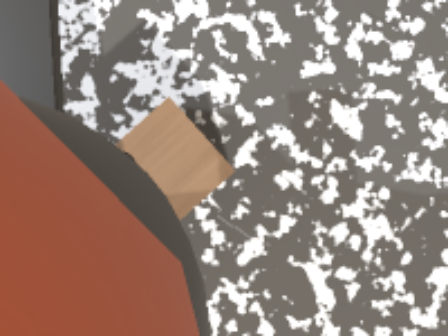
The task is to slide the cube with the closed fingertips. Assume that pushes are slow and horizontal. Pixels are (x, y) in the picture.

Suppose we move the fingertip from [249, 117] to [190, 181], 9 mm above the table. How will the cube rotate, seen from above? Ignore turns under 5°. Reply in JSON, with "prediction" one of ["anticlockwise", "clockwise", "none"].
{"prediction": "clockwise"}
